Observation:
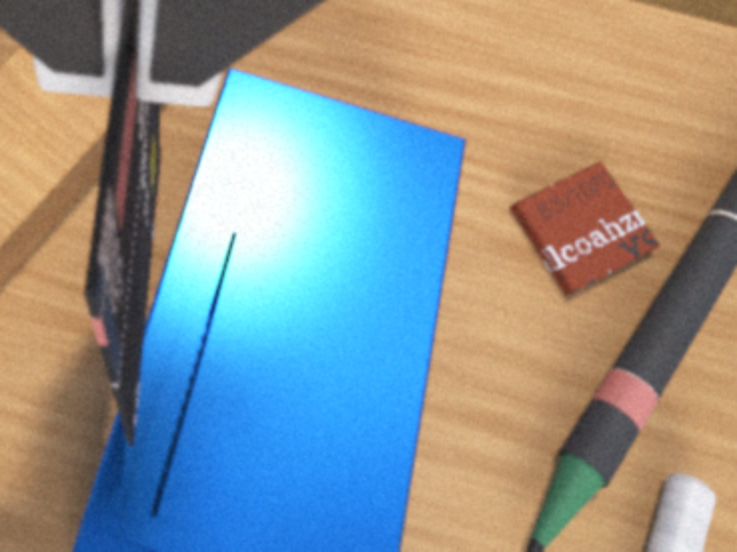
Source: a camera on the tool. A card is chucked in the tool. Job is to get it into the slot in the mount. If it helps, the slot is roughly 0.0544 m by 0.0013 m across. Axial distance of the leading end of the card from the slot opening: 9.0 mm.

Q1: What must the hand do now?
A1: Swing the card's top 2° to the right and 5° toward the bottom of the picture, pivoting on its tip. Twist it 13° clockwise, as seen from its top. Shift the card 10.3 mm to the right and 11.7 mm toward the bottom of the picture. Then slide it straight in.
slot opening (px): (197, 362)
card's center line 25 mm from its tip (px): (142, 243)
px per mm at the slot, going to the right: 5.2
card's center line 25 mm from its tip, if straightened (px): (148, 257)
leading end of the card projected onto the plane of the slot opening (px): (145, 300)
